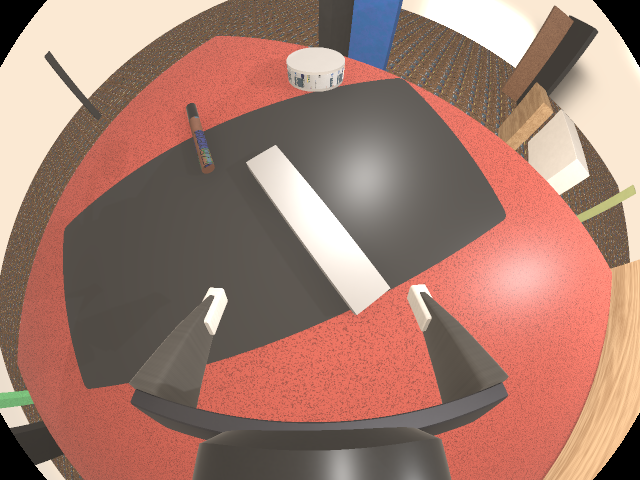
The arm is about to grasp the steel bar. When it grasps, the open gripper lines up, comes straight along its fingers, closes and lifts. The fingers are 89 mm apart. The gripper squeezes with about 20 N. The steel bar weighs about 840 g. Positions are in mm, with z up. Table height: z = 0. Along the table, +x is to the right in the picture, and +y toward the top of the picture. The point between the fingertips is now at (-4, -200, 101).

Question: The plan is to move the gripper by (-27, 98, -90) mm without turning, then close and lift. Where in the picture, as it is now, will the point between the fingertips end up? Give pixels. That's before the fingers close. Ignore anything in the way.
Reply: (290, 195)

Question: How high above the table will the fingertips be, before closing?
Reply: 10 mm

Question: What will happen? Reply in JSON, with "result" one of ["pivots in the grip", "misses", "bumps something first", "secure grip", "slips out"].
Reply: {"result": "slips out"}

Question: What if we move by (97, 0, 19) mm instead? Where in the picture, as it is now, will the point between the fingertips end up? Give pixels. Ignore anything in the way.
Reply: (509, 281)

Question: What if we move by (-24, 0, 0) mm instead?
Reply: (267, 295)
